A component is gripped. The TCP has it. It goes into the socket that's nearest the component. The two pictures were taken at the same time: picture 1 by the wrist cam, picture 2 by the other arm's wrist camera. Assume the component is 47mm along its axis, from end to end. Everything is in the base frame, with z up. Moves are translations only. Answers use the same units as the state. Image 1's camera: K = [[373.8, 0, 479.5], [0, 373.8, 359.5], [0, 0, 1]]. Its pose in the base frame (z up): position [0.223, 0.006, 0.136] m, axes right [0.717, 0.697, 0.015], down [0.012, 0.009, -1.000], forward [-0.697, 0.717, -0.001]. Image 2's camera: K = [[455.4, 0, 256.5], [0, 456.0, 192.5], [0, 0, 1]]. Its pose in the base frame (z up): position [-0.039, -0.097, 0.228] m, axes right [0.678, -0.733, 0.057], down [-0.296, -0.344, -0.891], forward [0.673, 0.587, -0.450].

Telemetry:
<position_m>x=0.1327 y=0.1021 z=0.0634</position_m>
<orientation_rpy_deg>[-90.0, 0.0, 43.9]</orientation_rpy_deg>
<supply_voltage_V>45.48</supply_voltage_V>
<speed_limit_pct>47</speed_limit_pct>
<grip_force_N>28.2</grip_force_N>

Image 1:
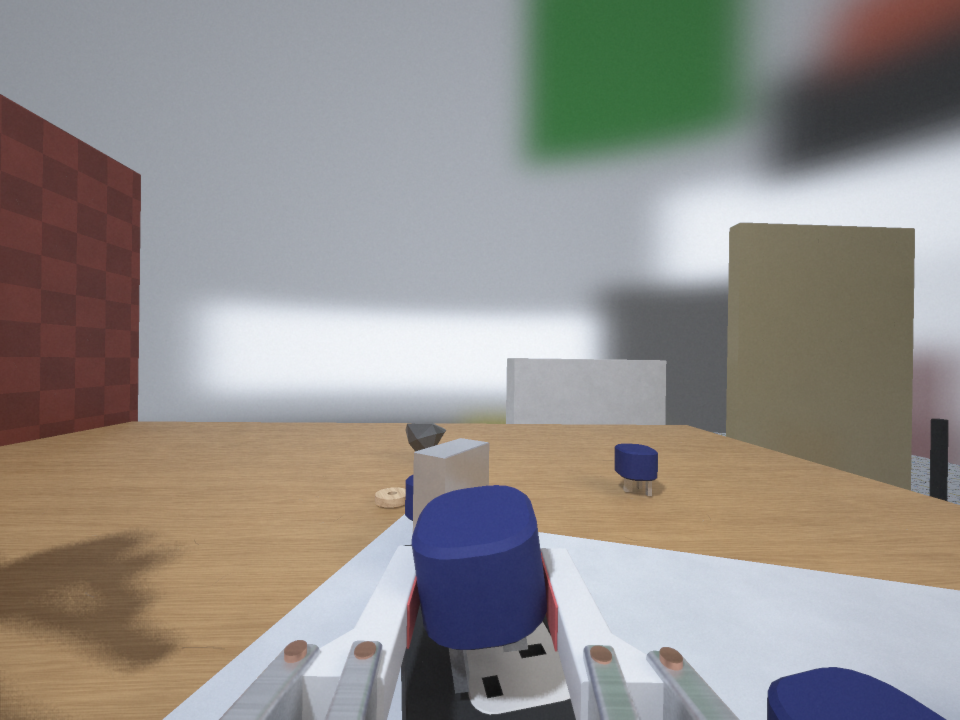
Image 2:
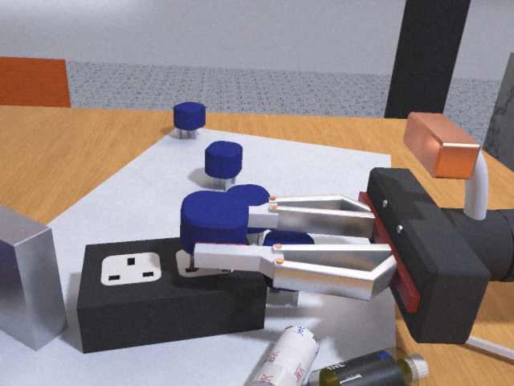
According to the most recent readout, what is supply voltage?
45.48 V
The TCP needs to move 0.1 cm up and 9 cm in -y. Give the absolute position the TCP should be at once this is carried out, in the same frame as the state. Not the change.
x=0.1327 y=0.0121 z=0.0644
